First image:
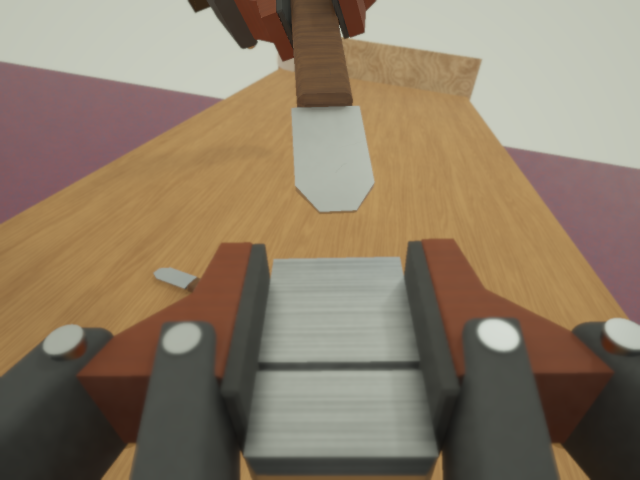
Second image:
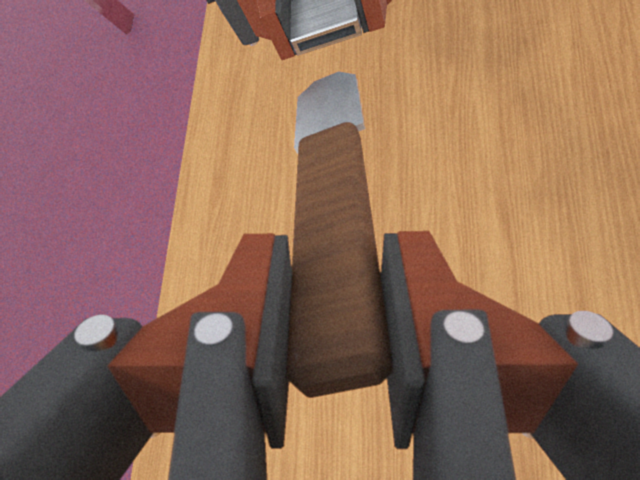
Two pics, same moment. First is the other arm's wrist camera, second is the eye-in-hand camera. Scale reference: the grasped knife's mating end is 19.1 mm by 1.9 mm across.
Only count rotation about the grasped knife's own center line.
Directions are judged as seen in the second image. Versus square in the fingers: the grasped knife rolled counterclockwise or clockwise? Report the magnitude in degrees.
Counterclockwise, 20 degrees
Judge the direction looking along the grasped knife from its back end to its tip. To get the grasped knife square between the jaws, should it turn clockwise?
Yes
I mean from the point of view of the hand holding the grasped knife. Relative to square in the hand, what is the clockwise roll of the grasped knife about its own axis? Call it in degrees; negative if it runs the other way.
-20
